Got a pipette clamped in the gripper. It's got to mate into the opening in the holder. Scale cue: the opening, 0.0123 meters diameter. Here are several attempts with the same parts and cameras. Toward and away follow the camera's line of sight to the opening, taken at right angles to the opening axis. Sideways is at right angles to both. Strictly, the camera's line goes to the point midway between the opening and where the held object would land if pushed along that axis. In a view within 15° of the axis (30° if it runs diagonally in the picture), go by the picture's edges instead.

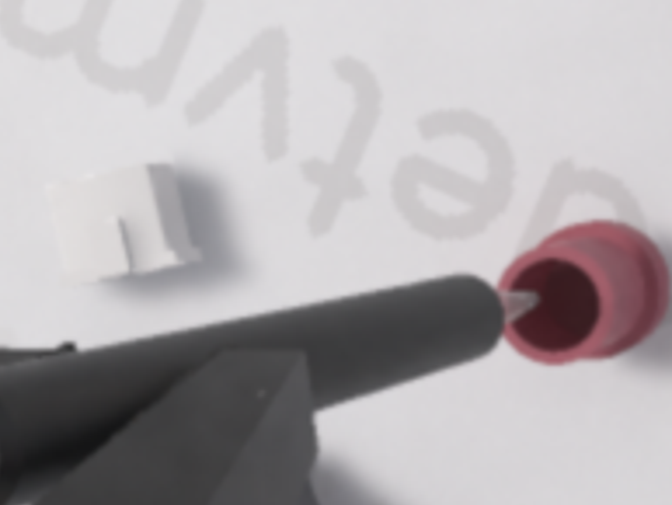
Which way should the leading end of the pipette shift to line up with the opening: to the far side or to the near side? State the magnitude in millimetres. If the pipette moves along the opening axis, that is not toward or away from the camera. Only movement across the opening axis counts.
0 mm

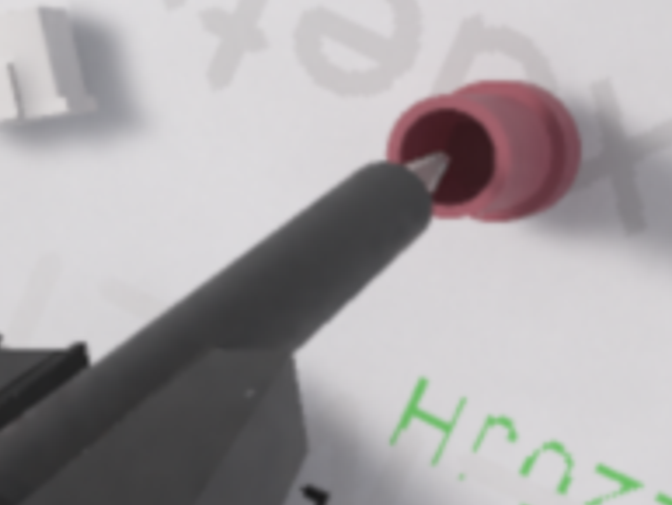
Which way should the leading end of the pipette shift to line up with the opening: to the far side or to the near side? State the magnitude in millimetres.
0 mm
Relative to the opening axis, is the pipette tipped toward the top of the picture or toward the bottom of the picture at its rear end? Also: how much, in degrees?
down, 14°

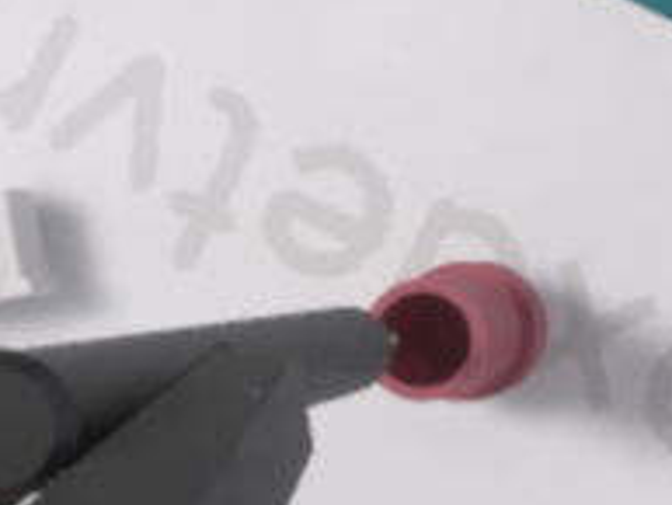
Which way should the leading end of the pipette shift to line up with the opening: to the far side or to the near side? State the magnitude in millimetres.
near side, 3 mm
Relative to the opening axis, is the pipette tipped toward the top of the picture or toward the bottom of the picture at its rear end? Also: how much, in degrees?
down, 1°

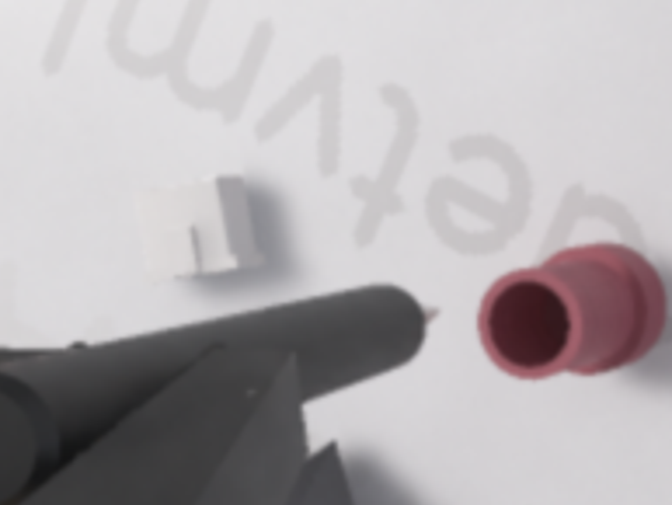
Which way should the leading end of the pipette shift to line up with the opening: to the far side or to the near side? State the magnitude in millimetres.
near side, 1 mm

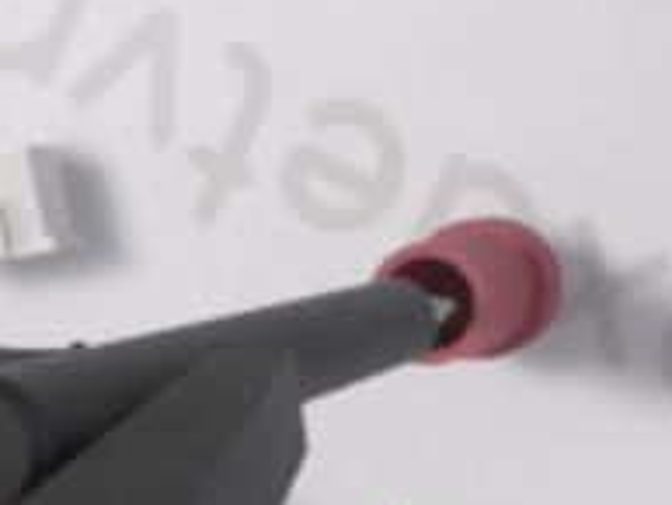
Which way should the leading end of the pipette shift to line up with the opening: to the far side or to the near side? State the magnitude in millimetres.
far side, 3 mm
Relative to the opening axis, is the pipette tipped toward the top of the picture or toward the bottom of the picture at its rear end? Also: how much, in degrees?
0°

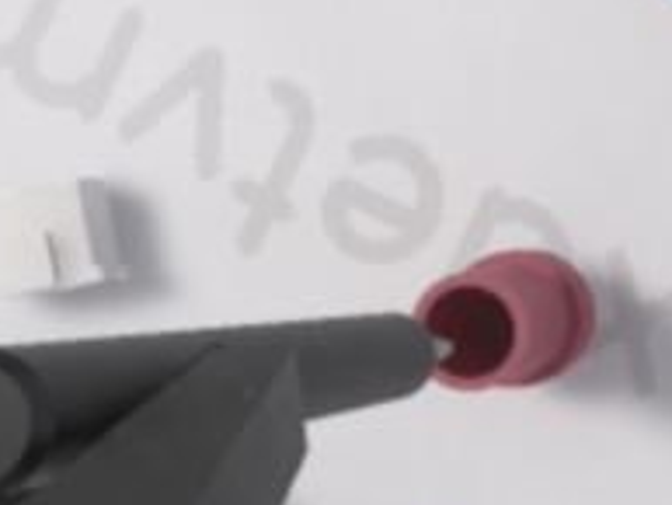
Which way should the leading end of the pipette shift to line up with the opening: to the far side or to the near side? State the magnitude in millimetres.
near side, 1 mm
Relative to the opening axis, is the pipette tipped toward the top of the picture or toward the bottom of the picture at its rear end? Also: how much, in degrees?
up, 3°

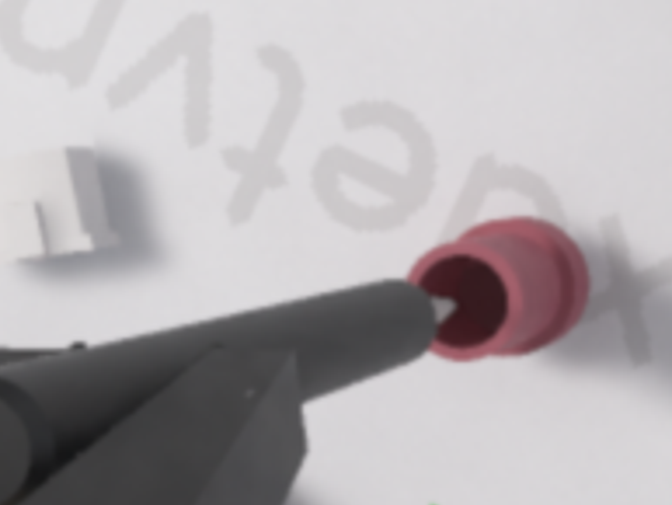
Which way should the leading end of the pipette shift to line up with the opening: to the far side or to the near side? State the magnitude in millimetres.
0 mm
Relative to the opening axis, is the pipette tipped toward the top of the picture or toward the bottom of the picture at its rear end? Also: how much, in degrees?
0°

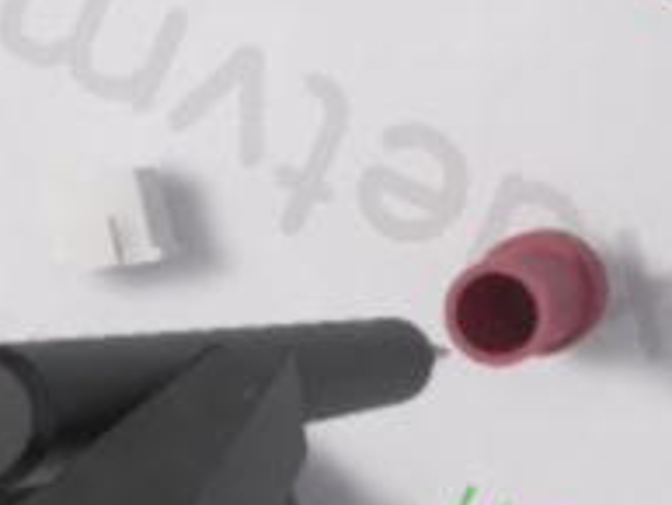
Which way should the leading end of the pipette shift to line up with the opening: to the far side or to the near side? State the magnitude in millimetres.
far side, 2 mm
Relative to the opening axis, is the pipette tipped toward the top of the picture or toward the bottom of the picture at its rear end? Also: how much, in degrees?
up, 7°
